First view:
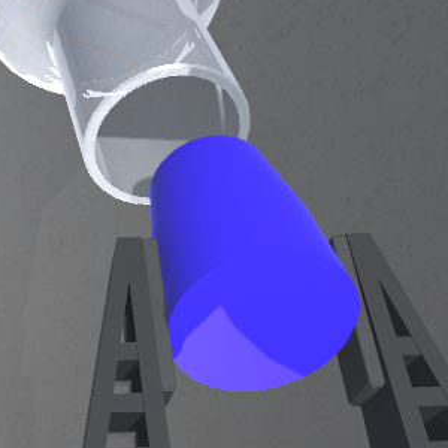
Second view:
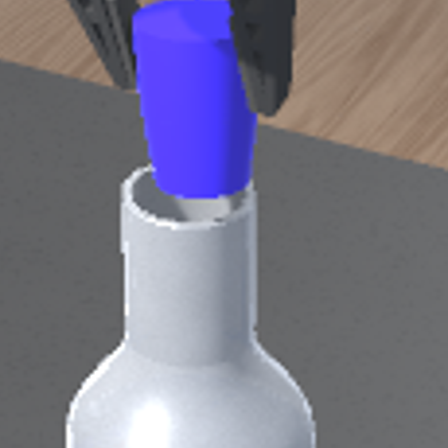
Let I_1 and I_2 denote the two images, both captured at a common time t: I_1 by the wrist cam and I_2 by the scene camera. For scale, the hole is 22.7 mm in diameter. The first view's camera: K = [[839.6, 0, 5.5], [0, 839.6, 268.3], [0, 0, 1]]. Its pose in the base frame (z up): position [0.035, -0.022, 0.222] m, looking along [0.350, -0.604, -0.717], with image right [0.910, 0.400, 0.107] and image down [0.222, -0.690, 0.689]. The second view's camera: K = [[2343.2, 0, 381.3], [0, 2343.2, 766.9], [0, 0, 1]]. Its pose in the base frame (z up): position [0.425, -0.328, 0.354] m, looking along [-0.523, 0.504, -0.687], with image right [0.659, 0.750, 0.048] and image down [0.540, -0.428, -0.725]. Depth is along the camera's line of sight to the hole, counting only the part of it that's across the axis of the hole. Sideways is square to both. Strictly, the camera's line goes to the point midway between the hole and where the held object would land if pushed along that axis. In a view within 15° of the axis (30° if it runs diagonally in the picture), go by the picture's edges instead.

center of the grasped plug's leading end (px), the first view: (208, 187)
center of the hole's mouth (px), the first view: (167, 140)
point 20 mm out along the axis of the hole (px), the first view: (202, 224)
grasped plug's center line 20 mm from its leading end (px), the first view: (240, 269)
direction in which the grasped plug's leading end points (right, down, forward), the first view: [-0.02, -0.63, 0.78]
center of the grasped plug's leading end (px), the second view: (202, 179)
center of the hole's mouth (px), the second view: (188, 191)
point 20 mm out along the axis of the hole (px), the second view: (187, 97)
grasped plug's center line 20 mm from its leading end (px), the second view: (198, 78)
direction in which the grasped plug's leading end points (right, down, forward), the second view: [-0.01, 0.80, 0.60]
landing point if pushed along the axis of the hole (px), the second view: (202, 209)
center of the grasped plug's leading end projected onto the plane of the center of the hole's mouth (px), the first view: (197, 162)
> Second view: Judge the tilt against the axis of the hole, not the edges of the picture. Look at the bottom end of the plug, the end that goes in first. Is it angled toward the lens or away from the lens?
toward
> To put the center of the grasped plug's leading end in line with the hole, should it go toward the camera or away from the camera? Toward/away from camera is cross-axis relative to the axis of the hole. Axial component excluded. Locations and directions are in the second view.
away
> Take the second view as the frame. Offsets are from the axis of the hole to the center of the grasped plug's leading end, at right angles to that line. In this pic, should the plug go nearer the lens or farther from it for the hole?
Farther
